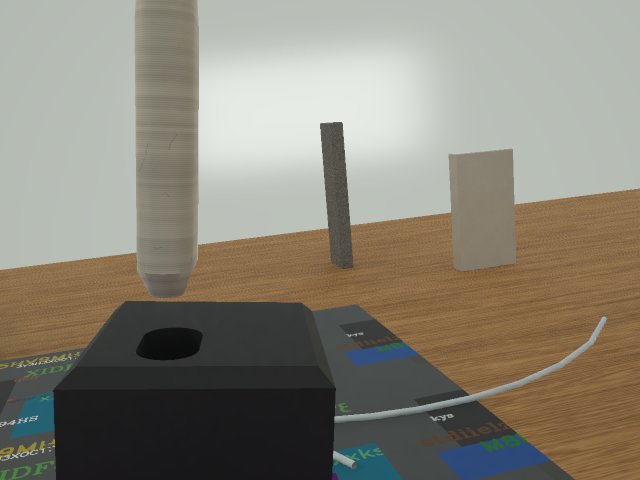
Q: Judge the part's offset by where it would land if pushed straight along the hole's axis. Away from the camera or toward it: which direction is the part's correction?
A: Away from the camera.
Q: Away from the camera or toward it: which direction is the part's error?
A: Toward the camera.
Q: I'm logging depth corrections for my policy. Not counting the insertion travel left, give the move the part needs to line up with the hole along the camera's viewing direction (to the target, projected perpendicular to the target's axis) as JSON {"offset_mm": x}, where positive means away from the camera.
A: {"offset_mm": 3.0}
